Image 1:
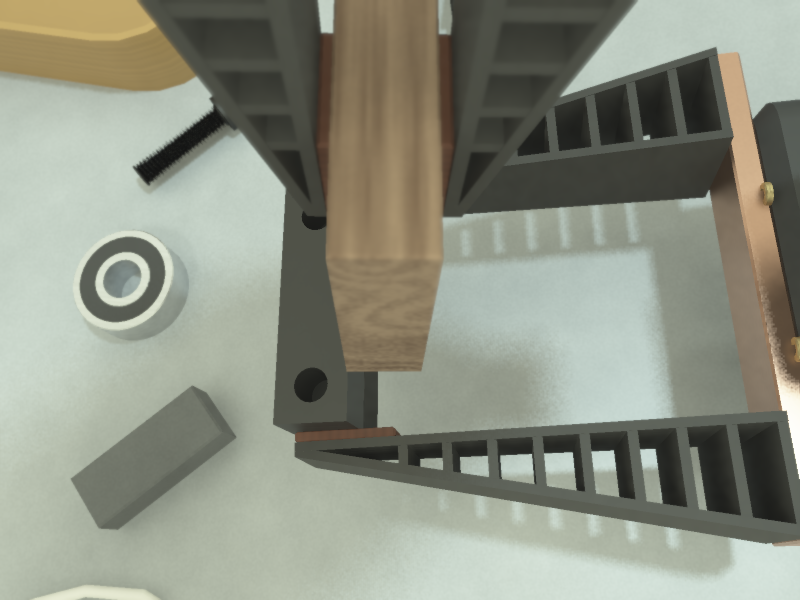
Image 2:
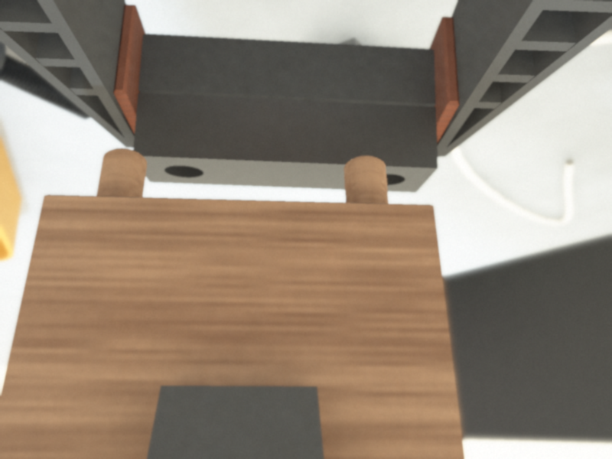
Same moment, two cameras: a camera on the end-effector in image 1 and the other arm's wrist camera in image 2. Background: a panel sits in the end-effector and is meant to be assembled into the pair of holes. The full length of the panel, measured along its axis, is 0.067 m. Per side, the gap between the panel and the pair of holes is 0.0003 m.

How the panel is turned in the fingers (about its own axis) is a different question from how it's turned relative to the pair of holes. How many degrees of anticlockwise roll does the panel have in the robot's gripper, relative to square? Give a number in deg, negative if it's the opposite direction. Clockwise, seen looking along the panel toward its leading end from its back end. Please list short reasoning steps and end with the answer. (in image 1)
Across its leading end, its midline runs from [368, 253] to [400, 254]
Square in the fingers, that would run from [368, 253] to [400, 254]
So it's rolled about 0°
=> 0
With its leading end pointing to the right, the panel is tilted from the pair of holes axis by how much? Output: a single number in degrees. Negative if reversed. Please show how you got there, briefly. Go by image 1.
Leading end at [384, 254]
50 mm back along its center line: [385, 124]
If it were straight, that would be at [298, 126]
The difference has a component of 84.1 px to the right
At about 6.52 px/mm, that's 84.1 / 6.52 = 12.9 mm
Its back end leans asin(12.9 / 50) = 15° that way, so its leading end points to the left
=> -15
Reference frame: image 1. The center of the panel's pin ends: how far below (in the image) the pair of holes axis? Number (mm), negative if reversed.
-6.9
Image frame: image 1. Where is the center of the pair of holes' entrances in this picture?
[314, 296]
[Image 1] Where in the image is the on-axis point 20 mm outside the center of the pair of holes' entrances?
[278, 261]
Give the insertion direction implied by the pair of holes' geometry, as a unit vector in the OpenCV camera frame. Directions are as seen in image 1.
[0.24, 0.32, 0.92]
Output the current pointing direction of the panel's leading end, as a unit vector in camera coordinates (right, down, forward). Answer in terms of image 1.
[-0.02, 0.31, 0.95]
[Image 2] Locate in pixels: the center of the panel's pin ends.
[246, 161]
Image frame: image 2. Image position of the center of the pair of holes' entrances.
[286, 175]
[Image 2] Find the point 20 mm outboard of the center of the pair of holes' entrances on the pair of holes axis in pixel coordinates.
[283, 280]
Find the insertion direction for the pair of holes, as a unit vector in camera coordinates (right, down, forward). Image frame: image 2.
[0.02, -0.98, 0.21]
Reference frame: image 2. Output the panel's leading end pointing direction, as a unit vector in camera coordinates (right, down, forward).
[-0.01, -0.89, 0.45]
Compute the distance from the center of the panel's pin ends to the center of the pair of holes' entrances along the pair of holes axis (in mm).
3.1 mm
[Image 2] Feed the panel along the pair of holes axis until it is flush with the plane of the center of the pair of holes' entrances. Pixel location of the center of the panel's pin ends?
[247, 143]
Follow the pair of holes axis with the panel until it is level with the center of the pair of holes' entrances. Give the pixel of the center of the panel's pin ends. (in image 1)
[388, 259]
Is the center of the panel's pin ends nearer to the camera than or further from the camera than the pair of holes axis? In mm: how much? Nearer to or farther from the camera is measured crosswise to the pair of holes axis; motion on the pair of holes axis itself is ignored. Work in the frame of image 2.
Nearer, 16.3 mm
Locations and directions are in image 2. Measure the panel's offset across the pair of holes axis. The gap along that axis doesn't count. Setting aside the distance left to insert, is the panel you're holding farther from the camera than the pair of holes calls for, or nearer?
Nearer
